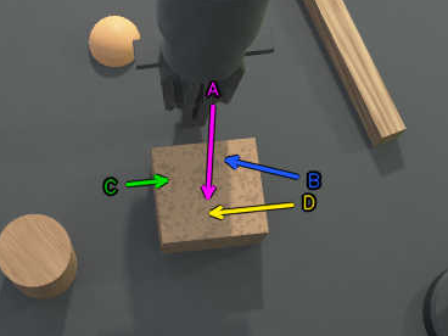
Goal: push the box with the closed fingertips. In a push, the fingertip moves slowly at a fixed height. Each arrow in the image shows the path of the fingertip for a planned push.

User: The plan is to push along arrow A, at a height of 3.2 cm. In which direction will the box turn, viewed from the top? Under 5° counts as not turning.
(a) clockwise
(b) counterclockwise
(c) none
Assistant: c
